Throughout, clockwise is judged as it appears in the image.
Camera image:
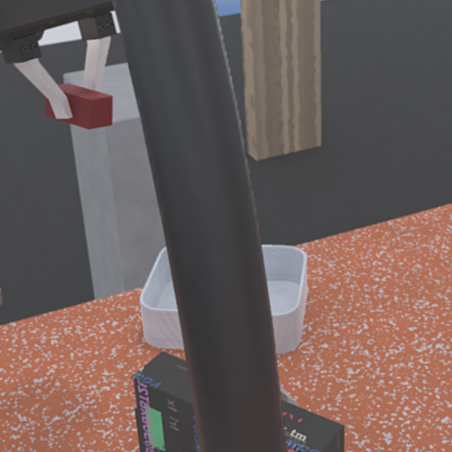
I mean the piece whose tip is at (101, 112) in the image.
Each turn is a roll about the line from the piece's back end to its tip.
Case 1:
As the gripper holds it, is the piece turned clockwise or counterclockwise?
Clockwise
